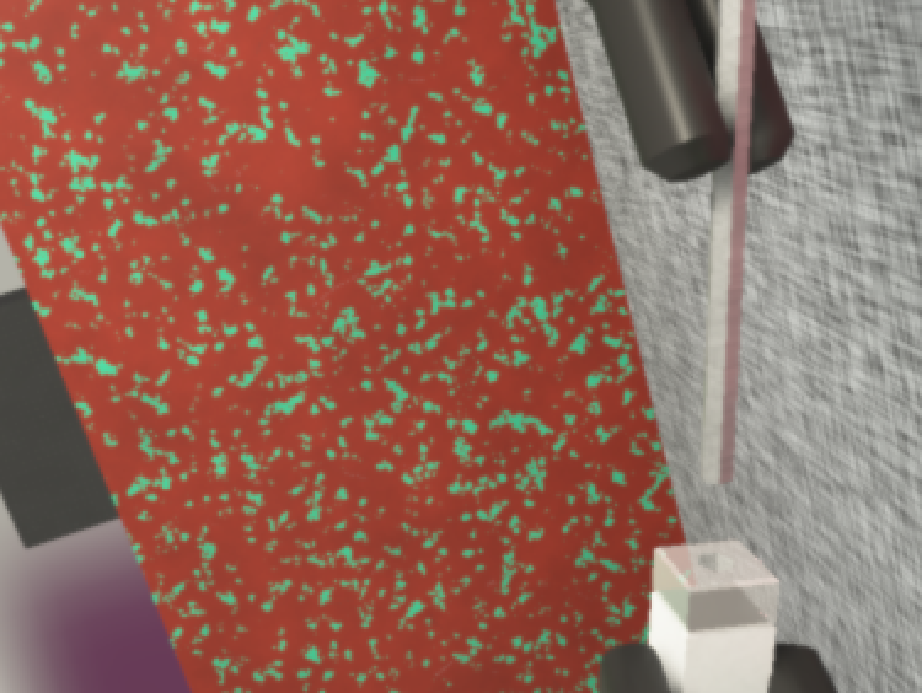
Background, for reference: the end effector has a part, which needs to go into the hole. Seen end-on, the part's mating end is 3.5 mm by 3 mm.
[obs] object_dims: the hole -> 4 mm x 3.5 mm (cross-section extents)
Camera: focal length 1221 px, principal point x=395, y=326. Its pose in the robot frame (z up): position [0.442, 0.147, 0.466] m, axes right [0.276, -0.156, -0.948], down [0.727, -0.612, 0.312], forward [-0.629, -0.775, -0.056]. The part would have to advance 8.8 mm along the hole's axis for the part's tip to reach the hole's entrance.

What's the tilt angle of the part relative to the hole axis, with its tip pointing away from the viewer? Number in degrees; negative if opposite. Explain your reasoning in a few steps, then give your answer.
Tip at x=716, y=478
30 mm back along its center line: x=729, y=190
If it were straight, that would be at x=737, y=189
The difference has a component of 1.1 px toward the viewer
At about 2.06 px/mm, that's 1.1 / 2.06 = 0.5 mm
Its rear end leans asin(0.5 / 30) = 1° that way, so its tip points away from the viewer
Answer: +1

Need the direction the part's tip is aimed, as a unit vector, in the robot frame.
[0.50, -0.83, 0.24]

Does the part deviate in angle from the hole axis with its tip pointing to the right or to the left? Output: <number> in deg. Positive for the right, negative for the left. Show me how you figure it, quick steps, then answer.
Tip at x=716, y=478
30 mm back along its center line: x=729, y=190
If it were straight, that would be at x=737, y=189
The difference has a component of 8.4 px to the left
At about 10.96 px/mm, that's 8.4 / 10.96 = 0.8 mm
Its rear end leans asin(0.8 / 30) = 2° that way, so its tip points to the right
Answer: +2

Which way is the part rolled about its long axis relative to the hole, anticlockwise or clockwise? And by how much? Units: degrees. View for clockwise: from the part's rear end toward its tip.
Unclear from this view: somewhere between 1° clockwise and 32° anticlockwise. I'd look again from closer, or from another side.

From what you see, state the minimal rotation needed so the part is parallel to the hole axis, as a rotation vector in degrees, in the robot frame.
[-2, -1, 0]

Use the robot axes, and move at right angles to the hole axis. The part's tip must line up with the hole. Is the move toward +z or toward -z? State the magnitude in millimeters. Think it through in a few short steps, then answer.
Move to the right ≈ 0.5 mm, along [0.48, 0.01, -0.88]
Move away from the viewer ≈ -1.2 mm, along [-0.72, -0.57, -0.40]
z: 0.5 × -0.88 + -1.2 × -0.4 = 0.0 mm
Answer: 0.0 mm

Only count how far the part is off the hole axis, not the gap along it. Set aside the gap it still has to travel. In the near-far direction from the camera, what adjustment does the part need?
Move it nearer the camera.

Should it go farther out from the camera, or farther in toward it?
Farther in toward the camera, 1.2 mm.

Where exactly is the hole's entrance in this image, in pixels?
x=715, y=561

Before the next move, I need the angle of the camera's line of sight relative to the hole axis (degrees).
62°

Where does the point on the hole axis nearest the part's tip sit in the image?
x=721, y=484

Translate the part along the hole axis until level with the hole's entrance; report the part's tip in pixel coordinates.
x=710, y=555
